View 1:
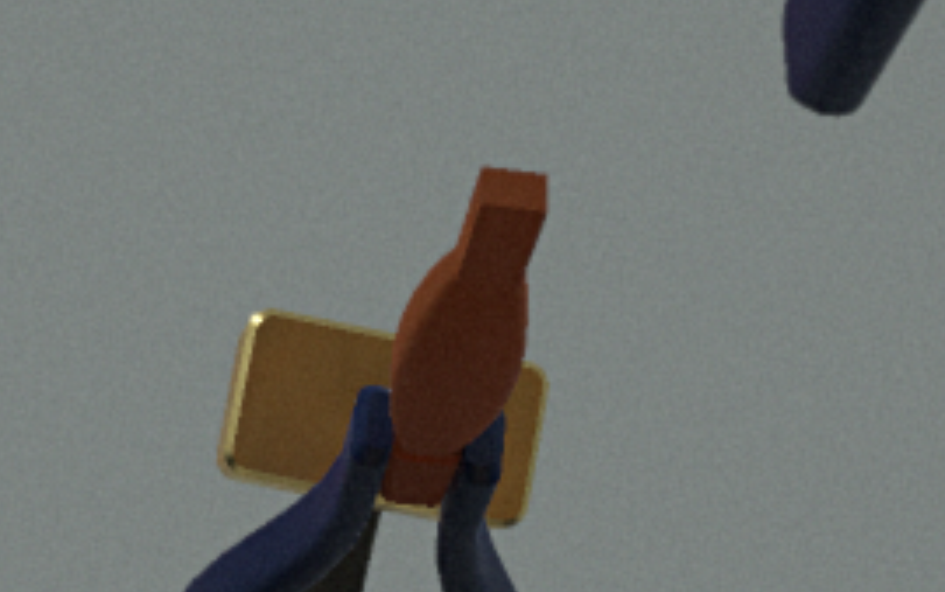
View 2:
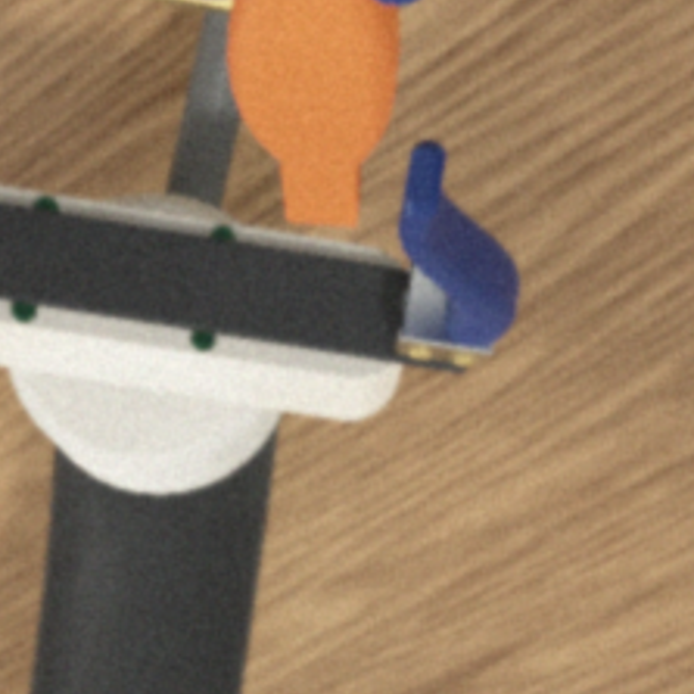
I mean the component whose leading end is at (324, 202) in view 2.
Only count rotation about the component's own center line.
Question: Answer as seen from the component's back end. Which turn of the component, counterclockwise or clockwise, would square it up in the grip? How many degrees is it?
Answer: Counterclockwise, 3°
